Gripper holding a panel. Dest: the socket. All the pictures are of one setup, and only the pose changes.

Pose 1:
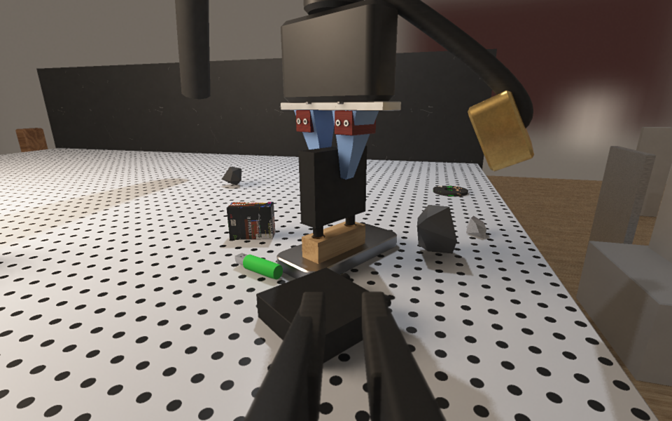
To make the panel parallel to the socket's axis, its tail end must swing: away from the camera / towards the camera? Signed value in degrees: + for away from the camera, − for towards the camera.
0.0

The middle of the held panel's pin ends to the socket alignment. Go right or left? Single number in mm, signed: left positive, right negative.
0.0

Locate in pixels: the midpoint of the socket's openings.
x=335, y=230

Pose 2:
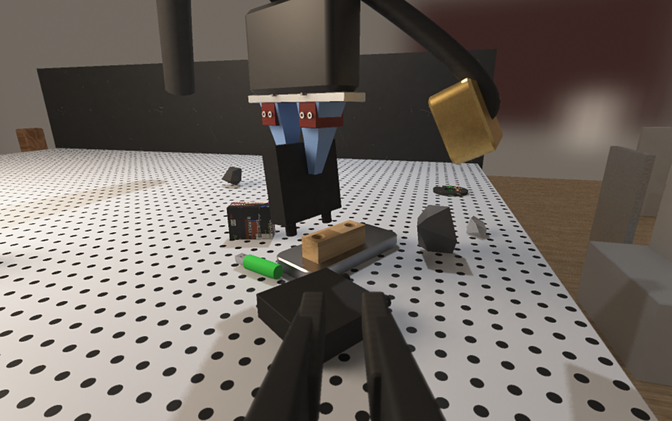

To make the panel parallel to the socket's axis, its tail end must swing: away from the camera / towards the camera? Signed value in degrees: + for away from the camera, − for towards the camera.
-4.1

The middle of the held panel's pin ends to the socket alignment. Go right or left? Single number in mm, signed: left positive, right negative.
-20.9

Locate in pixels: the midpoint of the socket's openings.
x=335, y=230

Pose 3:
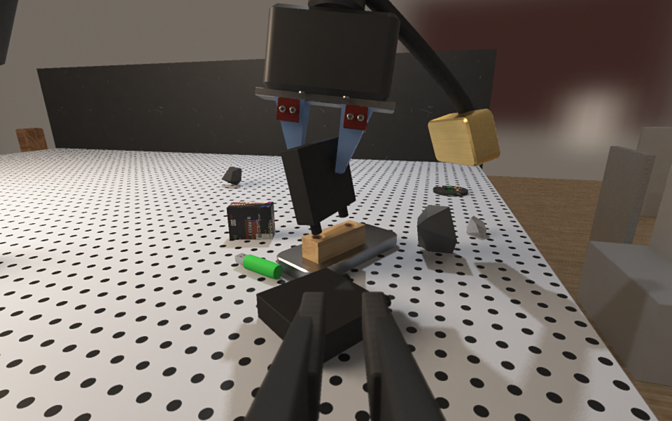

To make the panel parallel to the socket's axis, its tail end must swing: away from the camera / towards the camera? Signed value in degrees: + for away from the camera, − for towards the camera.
-1.4

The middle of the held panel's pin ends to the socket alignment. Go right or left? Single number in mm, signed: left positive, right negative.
-3.3

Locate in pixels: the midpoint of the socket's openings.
x=335, y=230

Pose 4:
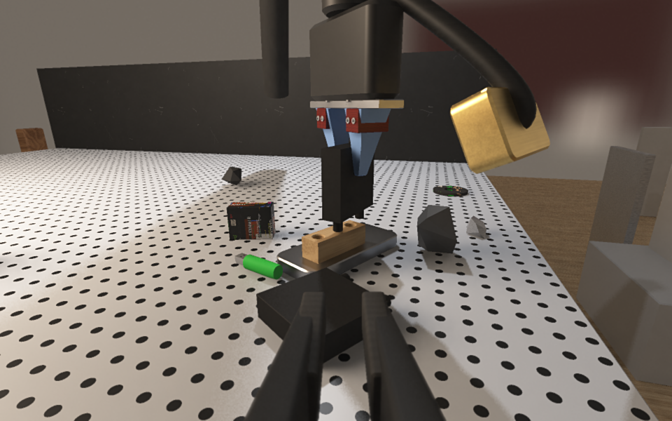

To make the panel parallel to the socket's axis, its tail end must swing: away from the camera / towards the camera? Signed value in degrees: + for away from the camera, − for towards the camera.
0.0

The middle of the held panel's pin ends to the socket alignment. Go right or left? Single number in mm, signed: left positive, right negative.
12.5

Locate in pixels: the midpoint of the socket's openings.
x=335, y=230

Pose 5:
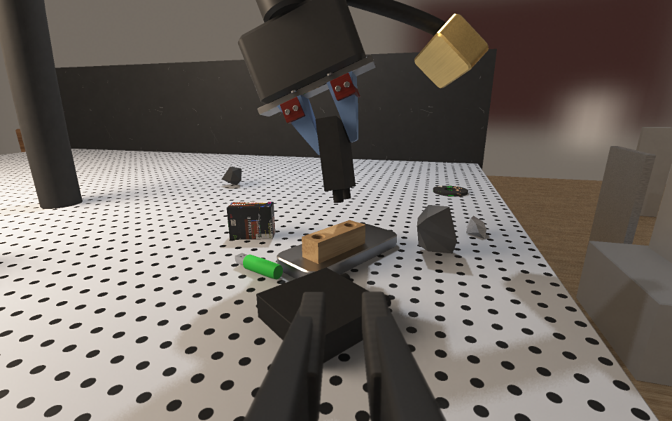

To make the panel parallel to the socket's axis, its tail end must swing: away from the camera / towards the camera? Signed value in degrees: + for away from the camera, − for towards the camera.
-12.3

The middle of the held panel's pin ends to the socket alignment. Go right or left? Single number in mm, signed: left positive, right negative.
7.1

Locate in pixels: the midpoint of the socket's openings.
x=335, y=230

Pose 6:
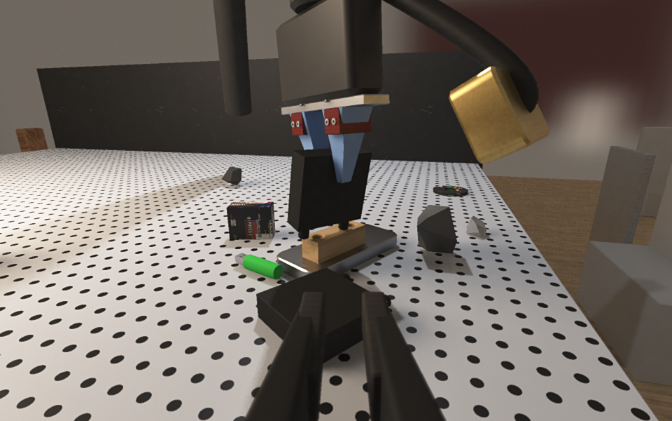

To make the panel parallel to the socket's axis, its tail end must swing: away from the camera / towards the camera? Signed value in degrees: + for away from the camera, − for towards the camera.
7.7

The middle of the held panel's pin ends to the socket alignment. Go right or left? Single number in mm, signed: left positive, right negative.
-9.5

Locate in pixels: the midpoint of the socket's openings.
x=335, y=230

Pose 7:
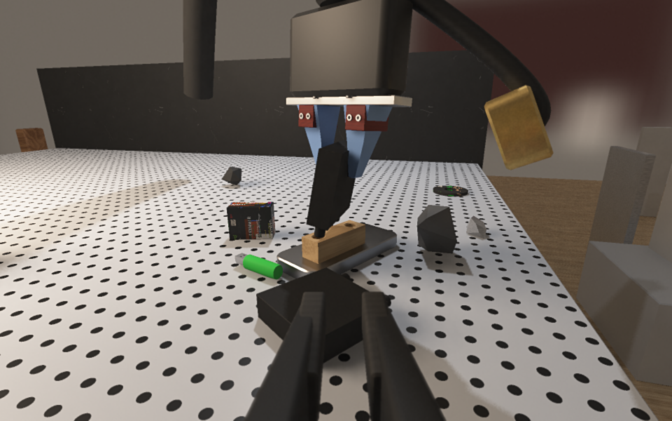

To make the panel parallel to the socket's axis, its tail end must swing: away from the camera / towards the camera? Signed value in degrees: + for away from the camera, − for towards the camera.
3.8

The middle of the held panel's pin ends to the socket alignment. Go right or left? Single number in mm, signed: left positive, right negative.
-6.6

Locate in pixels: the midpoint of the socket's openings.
x=335, y=230

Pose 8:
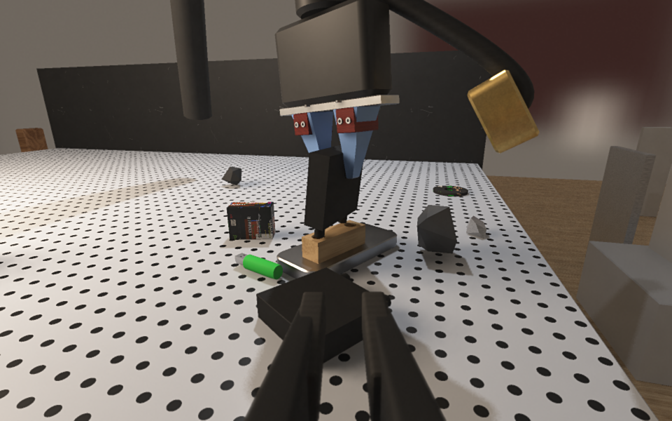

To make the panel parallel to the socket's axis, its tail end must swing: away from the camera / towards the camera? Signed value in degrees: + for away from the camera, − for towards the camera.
4.3

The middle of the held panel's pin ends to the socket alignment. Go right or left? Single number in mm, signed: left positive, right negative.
-3.3

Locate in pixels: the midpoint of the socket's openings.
x=335, y=230
